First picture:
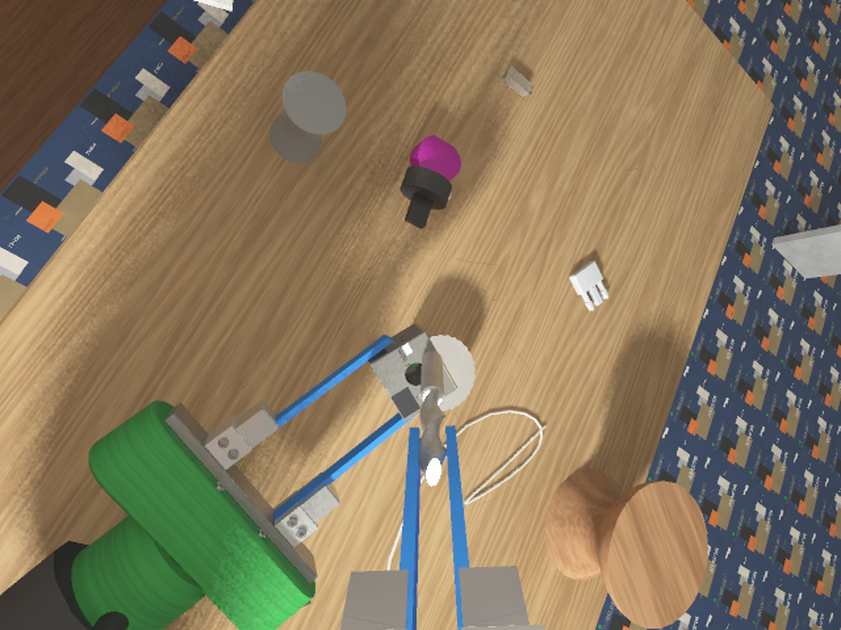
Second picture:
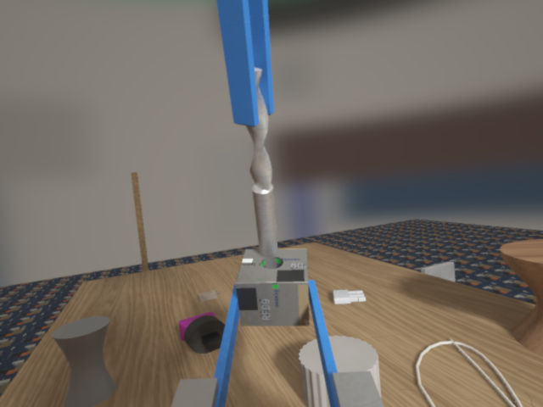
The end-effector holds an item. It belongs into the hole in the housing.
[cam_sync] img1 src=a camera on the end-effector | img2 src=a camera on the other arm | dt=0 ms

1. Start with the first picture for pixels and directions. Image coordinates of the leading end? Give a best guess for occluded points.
(431, 359)

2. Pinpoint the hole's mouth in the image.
(416, 374)

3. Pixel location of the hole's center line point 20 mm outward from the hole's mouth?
(423, 384)

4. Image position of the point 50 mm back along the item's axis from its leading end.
(432, 399)

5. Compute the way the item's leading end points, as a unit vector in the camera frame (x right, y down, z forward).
[0.02, -0.28, 0.96]

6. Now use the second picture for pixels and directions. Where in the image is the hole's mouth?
(272, 262)

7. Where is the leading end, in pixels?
(268, 250)

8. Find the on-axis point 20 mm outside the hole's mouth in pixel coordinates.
(270, 232)

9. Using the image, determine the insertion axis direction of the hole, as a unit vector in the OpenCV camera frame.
[0.06, 0.92, 0.38]

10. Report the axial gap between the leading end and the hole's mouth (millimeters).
1 mm

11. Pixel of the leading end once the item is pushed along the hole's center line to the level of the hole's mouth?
(268, 252)

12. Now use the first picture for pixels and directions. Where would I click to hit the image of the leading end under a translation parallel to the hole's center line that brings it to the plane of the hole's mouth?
(431, 359)

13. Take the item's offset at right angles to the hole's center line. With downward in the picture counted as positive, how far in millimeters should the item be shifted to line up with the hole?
+8 mm

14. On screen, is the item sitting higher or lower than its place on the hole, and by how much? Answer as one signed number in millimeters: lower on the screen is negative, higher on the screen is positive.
+8 mm

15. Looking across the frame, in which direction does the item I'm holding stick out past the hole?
To the right.

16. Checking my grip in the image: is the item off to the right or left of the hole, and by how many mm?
Right, 8 mm

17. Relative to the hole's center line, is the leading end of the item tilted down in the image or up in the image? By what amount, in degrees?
up, 8 degrees

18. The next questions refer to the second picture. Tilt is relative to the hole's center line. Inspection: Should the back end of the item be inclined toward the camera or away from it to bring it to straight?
The back end should be inclined 15° away from the camera.

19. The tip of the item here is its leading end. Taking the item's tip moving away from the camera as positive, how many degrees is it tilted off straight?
15°
